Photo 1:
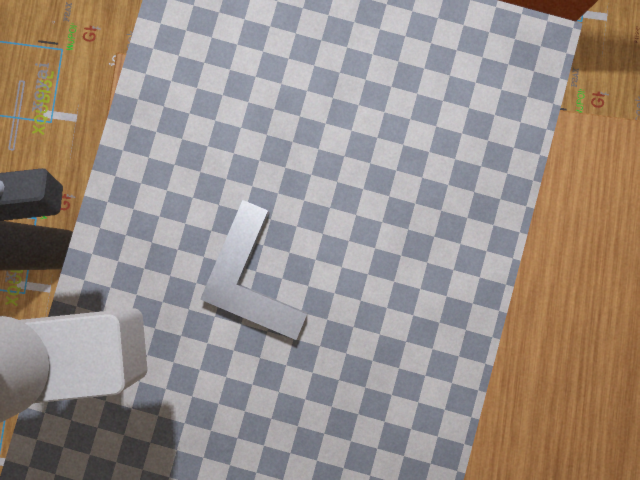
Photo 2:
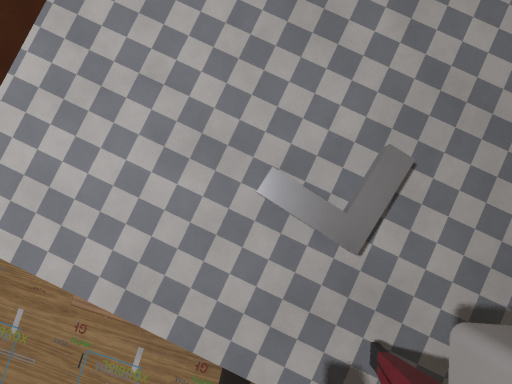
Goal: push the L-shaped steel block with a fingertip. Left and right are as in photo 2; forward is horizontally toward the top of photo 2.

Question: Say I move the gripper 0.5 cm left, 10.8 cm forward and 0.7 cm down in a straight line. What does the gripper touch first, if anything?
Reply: The L-shaped steel block
